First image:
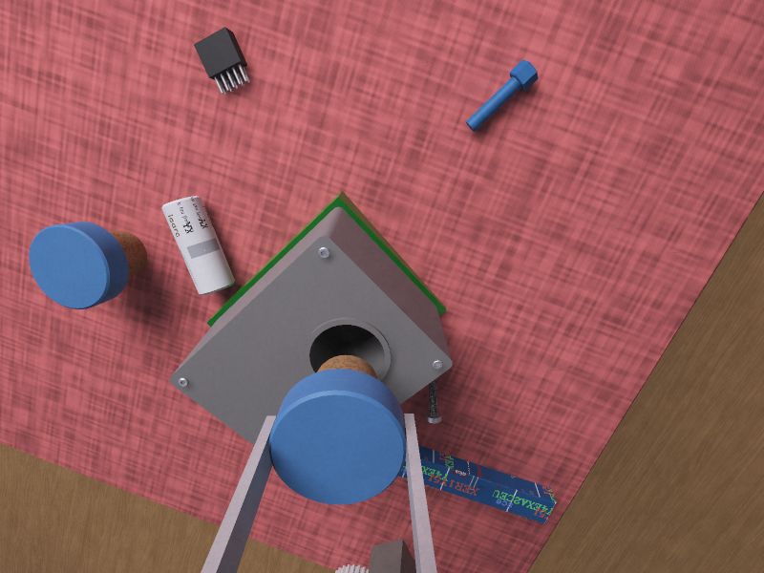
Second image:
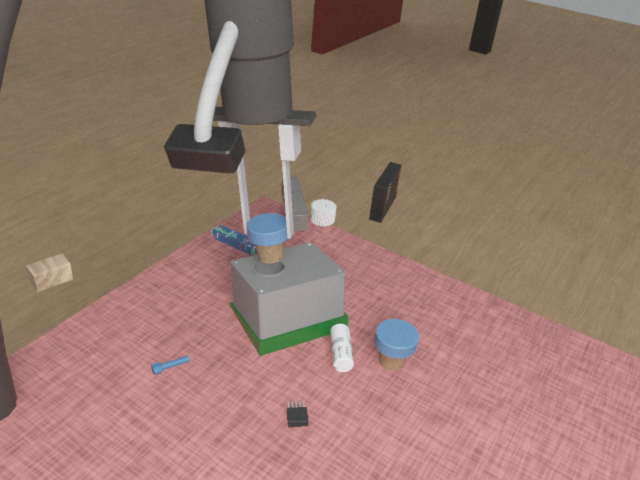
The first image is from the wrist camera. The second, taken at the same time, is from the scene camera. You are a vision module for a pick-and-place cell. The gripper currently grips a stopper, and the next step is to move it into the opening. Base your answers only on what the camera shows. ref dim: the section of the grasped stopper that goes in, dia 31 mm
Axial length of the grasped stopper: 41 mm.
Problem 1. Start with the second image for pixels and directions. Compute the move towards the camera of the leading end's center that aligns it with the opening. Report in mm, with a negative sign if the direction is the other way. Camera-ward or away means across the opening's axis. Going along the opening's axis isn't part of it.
+6
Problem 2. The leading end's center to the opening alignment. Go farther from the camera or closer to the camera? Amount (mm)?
Closer, 6 mm
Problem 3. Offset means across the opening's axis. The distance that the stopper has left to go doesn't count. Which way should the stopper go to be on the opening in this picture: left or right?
left
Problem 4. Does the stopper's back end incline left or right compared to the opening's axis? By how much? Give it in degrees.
Left, 3°
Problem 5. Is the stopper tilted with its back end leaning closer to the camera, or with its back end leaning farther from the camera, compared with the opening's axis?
Closer
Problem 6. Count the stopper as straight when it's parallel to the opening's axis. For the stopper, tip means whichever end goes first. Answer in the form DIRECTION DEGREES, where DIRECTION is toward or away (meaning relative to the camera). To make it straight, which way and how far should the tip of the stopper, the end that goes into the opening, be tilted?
toward 5
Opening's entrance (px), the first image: [347, 358]
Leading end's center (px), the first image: [346, 383]
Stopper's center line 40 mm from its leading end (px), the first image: [337, 450]
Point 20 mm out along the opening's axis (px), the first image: [342, 387]
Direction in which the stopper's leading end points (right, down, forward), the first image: [-0.01, -0.30, 0.95]
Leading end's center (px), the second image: [270, 256]
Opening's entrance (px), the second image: [269, 267]
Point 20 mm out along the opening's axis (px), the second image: [268, 250]
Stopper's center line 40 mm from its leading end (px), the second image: [267, 223]
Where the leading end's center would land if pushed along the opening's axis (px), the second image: [271, 264]
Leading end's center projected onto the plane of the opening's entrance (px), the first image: [348, 370]
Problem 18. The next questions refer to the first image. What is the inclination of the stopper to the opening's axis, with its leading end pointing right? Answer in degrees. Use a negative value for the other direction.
0
